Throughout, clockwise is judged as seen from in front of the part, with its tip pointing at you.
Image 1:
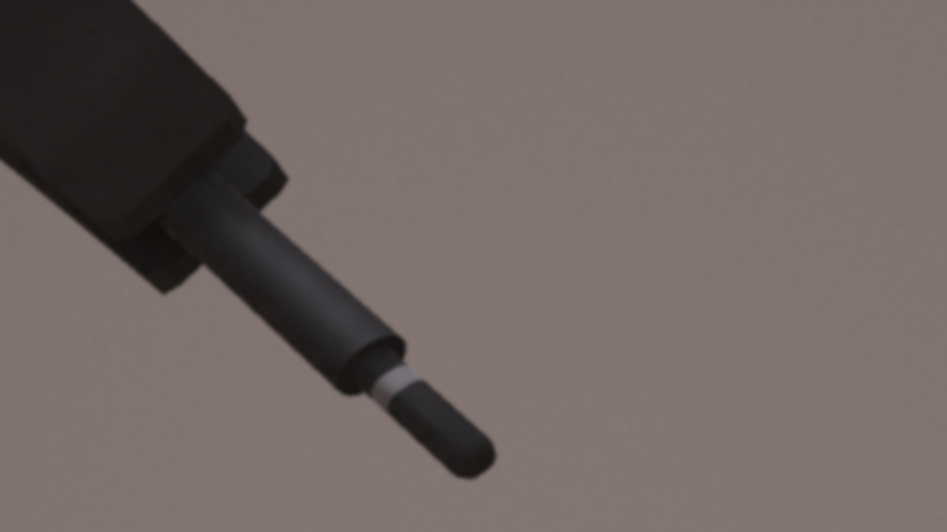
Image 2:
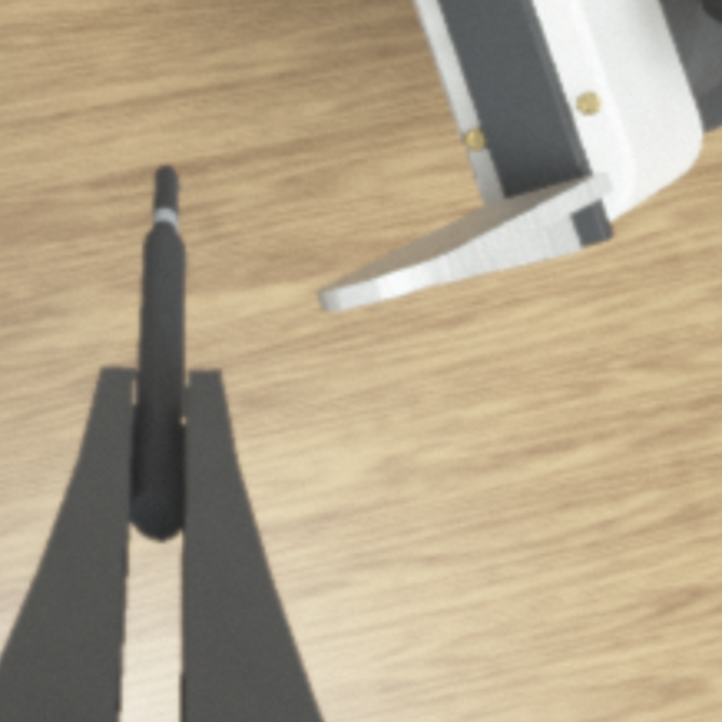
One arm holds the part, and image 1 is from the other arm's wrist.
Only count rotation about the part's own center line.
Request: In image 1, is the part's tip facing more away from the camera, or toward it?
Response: Toward
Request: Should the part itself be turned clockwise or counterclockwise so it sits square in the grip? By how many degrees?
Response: Counterclockwise, 15°
